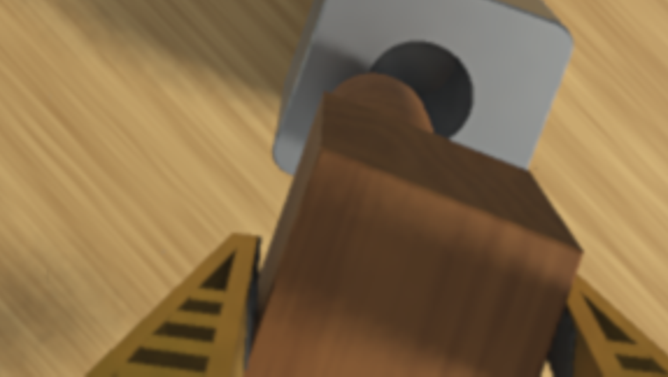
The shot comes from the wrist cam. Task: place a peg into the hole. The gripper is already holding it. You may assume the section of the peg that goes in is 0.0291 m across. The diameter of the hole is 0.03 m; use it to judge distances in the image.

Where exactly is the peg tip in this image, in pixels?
(373, 128)
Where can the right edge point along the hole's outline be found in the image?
(473, 87)
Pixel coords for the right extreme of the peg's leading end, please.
(427, 121)
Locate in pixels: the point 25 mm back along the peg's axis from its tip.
(377, 153)
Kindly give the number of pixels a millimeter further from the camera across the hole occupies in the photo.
3.6
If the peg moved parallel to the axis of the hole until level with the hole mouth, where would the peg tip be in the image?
(372, 116)
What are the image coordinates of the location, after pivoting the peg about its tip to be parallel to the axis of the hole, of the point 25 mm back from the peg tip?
(377, 165)
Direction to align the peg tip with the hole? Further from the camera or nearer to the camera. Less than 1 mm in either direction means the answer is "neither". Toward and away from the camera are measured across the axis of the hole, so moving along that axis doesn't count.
Nearer
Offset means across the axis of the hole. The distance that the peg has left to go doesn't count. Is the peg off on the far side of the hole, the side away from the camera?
Yes
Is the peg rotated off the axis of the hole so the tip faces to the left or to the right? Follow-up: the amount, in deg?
1.4° left
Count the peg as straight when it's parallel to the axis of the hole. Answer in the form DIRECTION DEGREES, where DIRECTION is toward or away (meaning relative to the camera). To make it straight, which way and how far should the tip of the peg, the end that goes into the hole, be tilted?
toward 6.6
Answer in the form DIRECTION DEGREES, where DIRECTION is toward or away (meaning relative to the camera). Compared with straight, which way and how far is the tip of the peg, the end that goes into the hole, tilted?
away 6.6
